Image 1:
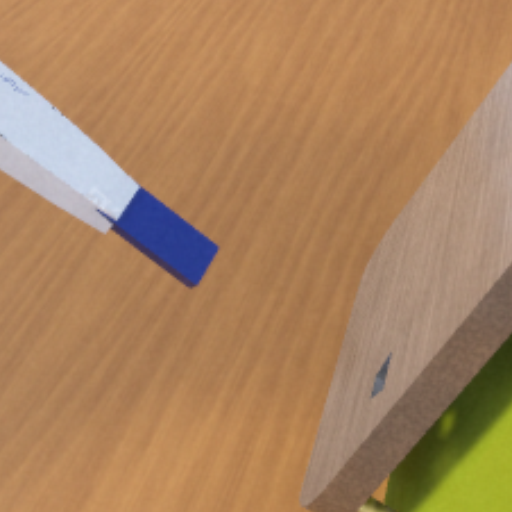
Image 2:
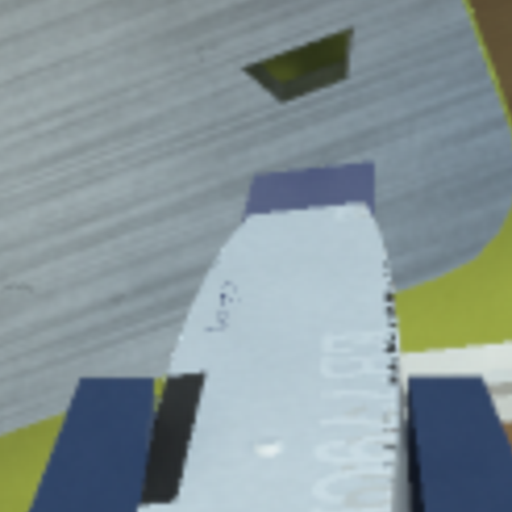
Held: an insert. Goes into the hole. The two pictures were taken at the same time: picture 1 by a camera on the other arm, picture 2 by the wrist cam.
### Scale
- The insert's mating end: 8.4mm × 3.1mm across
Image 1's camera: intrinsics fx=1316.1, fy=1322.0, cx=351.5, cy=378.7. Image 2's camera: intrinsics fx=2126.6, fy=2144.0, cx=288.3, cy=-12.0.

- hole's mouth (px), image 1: (380, 378)
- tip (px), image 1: (203, 272)
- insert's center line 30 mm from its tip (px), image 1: (23, 134)
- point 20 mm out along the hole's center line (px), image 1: (260, 306)
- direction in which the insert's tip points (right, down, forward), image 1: [0.77, 0.59, 0.26]
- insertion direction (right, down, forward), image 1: [0.84, 0.50, 0.20]
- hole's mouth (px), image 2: (305, 69)
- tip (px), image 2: (316, 189)
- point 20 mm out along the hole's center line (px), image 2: (311, 147)
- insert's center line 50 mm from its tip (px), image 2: (287, 437)
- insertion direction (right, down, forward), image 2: [-0.01, -0.25, 0.97]
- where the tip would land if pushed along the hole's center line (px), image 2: (307, 67)
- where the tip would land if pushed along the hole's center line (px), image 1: (380, 378)
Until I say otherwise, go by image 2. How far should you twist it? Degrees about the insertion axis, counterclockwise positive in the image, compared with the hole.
+14
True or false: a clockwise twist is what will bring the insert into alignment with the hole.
False
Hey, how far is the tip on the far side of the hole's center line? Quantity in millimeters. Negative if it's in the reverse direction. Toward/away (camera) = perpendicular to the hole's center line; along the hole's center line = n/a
-0.2
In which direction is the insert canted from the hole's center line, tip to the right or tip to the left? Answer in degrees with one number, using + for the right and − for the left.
+3
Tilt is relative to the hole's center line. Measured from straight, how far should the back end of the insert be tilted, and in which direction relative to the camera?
7°, away from the camera
